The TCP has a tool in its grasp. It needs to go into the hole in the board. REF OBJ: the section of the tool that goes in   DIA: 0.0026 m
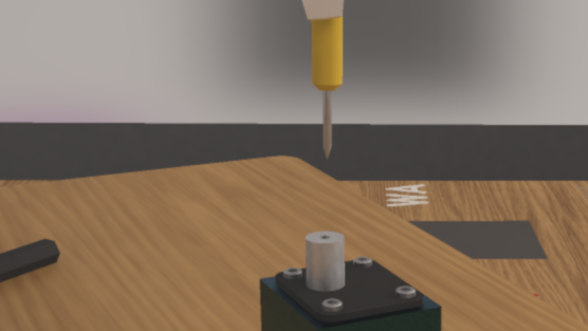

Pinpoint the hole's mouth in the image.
[324, 237]
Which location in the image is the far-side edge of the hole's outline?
[324, 235]
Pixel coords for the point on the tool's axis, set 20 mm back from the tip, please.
[327, 93]
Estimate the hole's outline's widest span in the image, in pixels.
11
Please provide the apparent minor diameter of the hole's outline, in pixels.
3
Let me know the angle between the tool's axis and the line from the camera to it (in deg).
78
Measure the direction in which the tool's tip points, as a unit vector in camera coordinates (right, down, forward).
[-0.03, 0.95, 0.30]
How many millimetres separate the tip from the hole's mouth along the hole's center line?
25.6 mm
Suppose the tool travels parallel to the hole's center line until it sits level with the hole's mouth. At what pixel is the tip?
[328, 237]
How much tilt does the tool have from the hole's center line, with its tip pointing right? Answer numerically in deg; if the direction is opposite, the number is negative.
-1
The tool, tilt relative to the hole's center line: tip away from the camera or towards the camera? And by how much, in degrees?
2 degrees towards
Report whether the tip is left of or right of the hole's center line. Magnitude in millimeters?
1.0 mm right
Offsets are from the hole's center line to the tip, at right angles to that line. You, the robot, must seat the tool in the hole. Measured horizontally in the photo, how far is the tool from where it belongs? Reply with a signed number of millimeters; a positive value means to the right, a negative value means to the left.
+1.0 mm
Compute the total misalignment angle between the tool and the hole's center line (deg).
2
